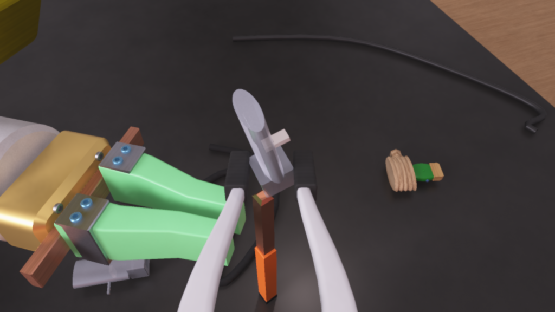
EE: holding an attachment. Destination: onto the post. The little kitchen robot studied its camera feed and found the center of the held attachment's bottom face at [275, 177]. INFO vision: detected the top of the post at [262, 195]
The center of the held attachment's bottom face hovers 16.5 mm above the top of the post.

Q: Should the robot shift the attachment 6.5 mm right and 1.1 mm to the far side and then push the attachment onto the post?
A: Not yet. That move goes the wrong way. Swing the attachment's top 11 deg right and 8 deg to the far side, pivoting on its lower end. Twist it 12 deg counterclockwise, as seen from its top. Shift the attachment 6.5 mm left and 1.1 mm to the far side. Then slide it straight on.

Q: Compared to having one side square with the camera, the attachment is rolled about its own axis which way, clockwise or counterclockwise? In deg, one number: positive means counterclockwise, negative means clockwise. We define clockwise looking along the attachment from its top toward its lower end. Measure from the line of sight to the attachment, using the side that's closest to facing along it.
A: 6

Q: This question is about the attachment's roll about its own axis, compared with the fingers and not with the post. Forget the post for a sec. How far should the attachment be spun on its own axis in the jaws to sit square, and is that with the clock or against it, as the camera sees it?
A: 25 degrees with the clock

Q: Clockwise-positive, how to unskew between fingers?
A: +25°

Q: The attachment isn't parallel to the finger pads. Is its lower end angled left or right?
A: right

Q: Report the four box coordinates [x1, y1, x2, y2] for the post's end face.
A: [256, 190, 269, 200]

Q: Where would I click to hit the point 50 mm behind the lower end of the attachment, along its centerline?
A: [250, 114]

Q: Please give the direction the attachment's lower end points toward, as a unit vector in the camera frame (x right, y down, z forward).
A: [0.18, 0.51, 0.84]

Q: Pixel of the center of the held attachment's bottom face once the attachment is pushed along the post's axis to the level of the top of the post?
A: [275, 196]
